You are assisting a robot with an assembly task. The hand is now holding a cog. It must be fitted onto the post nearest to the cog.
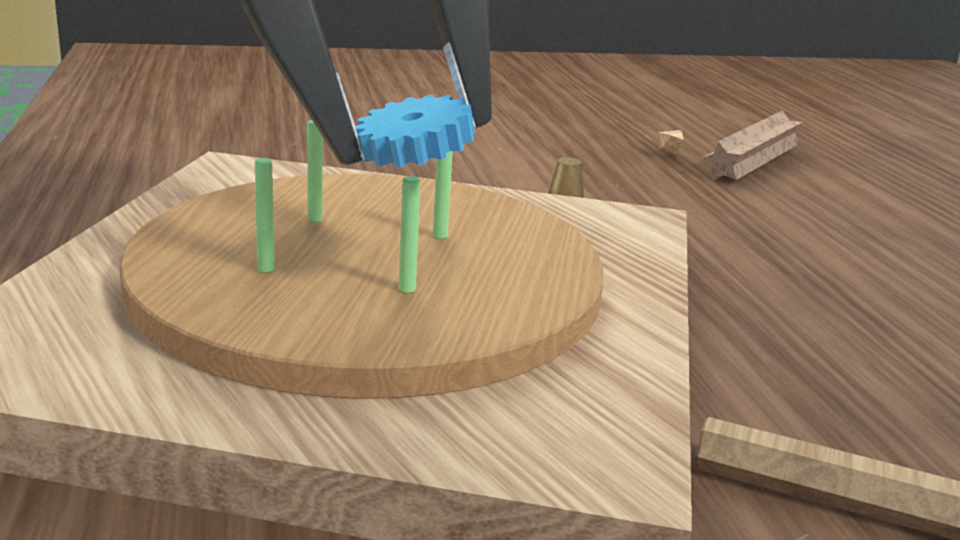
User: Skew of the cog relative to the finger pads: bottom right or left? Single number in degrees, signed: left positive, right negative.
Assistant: 0
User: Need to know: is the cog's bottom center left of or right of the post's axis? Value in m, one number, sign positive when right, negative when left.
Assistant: 0.0014
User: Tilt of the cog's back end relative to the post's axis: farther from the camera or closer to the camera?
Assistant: Closer
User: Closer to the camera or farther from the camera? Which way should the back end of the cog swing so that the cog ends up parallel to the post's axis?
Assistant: Farther
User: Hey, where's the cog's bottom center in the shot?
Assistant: x=417, y=142
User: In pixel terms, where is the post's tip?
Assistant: x=411, y=178
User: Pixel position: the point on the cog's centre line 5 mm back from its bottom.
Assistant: x=414, y=127
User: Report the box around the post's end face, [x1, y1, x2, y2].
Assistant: [404, 176, 418, 180]
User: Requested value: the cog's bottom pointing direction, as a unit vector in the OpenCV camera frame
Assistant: [0.16, 0.86, 0.48]
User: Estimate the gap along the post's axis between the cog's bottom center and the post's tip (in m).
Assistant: 0.0117 m
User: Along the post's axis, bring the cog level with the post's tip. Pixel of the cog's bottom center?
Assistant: x=416, y=179
